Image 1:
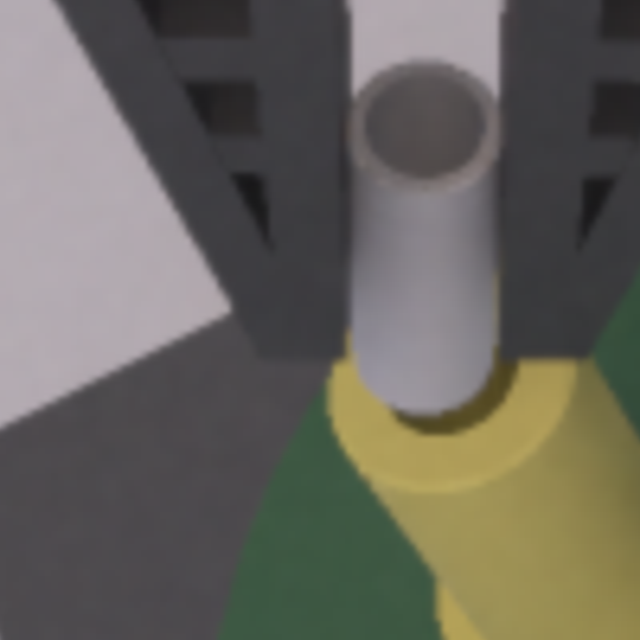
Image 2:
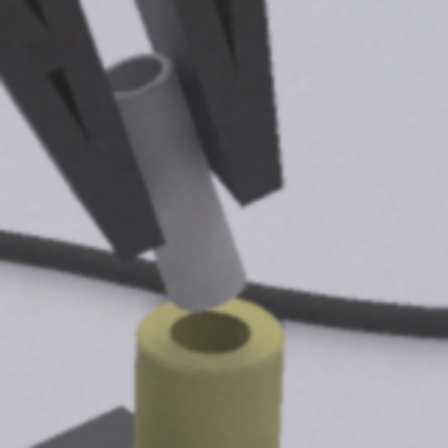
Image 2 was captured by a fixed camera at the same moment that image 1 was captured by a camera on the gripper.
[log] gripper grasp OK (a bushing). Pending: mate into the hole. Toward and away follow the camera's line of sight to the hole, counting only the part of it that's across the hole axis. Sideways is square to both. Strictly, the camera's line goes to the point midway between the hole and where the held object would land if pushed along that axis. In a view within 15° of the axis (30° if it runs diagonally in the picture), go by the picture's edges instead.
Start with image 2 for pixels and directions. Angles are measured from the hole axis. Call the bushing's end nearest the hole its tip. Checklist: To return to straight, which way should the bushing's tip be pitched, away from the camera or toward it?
The tip should be pitched 4.0° toward the camera.

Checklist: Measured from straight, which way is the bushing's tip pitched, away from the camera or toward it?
The tip is pitched 4.0° away from the camera.

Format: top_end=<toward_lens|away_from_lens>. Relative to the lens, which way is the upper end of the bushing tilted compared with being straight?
top_end=toward_lens

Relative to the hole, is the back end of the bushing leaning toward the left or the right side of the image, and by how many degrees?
Toward the left side, 18.0 degrees

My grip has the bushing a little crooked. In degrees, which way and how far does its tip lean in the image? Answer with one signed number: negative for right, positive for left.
-18.0°

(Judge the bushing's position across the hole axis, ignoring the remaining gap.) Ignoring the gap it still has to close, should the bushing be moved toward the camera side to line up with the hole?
Yes
